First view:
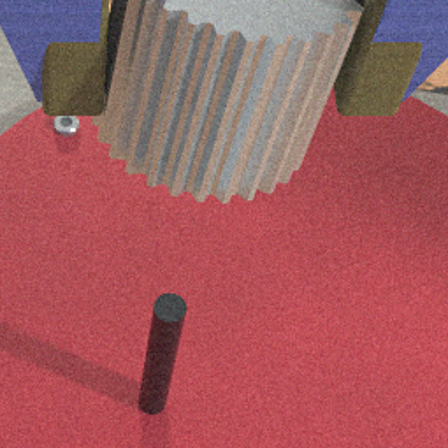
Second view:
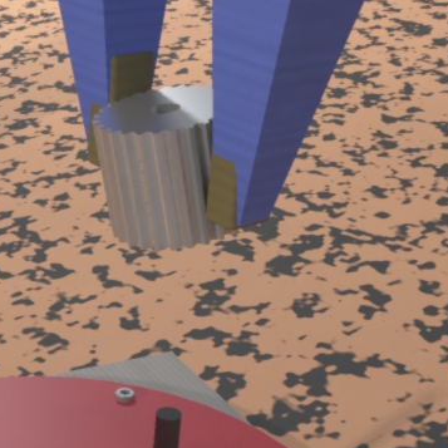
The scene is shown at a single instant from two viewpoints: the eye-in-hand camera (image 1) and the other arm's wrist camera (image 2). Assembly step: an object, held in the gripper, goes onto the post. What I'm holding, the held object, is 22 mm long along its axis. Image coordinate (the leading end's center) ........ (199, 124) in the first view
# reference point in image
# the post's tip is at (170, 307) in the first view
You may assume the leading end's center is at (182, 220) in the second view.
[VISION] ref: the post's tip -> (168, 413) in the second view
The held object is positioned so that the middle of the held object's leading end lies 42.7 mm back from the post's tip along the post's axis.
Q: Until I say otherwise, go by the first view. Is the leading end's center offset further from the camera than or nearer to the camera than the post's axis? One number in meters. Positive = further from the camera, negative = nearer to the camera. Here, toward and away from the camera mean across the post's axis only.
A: +0.0013

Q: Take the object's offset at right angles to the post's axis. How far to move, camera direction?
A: 1.3 mm toward the camera.

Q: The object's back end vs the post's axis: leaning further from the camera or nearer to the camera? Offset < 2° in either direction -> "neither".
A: further

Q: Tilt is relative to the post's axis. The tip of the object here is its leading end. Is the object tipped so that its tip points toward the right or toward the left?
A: Its tip points toward the left.

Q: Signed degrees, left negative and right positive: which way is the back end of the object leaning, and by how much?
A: +5°

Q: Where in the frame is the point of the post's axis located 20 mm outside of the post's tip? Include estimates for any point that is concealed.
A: (183, 237)

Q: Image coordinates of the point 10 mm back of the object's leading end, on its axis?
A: (218, 57)

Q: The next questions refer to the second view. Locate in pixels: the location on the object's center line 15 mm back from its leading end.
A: (170, 145)

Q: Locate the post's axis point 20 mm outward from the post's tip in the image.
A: (176, 325)

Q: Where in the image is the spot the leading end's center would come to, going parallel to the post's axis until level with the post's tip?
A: (165, 416)

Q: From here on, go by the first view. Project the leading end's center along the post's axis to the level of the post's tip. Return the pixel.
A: (167, 299)
